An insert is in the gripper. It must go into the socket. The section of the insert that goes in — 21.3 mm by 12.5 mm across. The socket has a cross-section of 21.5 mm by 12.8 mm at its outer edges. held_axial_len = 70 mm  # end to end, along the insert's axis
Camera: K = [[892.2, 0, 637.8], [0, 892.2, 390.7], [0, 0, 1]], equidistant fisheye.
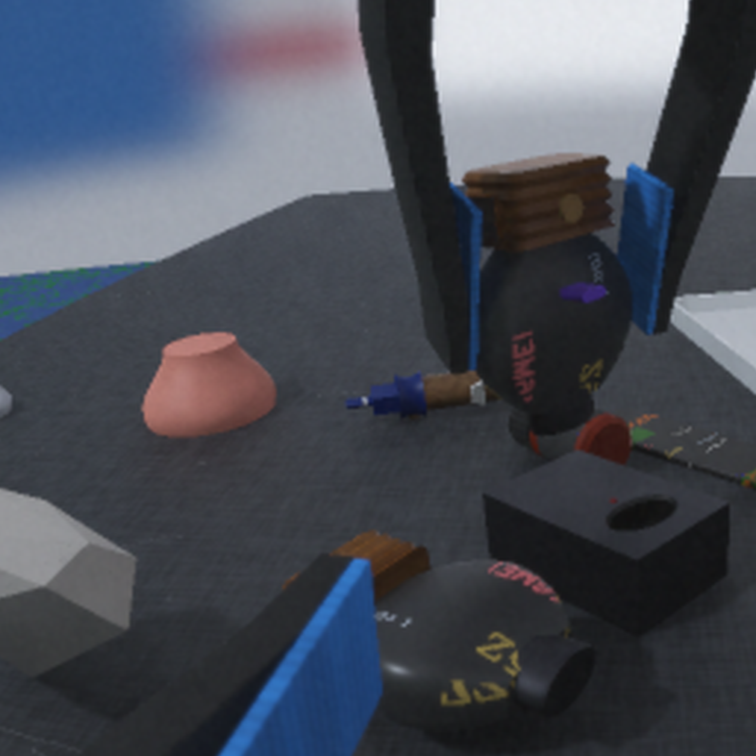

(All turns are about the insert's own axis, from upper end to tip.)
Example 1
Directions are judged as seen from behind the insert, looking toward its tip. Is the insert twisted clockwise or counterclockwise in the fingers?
Counterclockwise
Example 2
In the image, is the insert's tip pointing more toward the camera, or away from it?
Away
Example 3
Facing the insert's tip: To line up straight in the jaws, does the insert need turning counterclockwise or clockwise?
Counterclockwise
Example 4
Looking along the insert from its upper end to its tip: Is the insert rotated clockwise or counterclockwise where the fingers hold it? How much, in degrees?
17° counterclockwise
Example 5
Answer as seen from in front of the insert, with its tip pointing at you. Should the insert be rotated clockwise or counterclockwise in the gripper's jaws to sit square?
Counterclockwise
